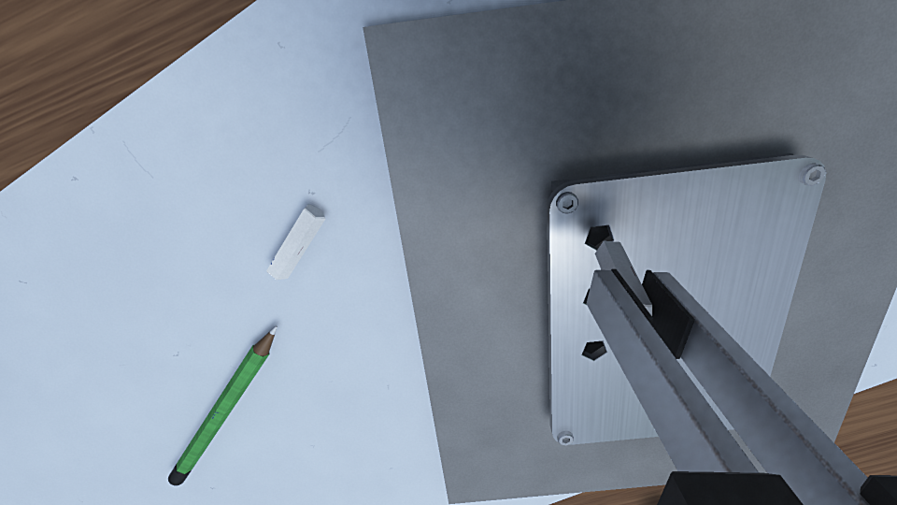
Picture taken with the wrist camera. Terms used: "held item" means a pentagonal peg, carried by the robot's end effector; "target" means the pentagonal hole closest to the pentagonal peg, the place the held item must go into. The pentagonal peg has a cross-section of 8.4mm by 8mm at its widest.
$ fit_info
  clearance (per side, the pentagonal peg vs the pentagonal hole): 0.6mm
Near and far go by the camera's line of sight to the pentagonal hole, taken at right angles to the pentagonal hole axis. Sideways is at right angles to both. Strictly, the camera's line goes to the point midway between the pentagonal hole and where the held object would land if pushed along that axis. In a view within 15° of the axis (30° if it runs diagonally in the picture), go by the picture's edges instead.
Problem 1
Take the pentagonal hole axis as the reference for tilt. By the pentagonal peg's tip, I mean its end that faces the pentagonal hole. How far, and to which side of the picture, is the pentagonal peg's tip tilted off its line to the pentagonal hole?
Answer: 8.6° to the right
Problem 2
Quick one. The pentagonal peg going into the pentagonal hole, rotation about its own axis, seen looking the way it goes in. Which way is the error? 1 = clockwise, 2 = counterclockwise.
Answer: 1
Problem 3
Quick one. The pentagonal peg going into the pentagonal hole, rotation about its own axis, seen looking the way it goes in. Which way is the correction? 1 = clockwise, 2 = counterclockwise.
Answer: 2
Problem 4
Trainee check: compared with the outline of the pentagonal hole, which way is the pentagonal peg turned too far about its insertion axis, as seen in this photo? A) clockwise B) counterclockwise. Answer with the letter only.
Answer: A
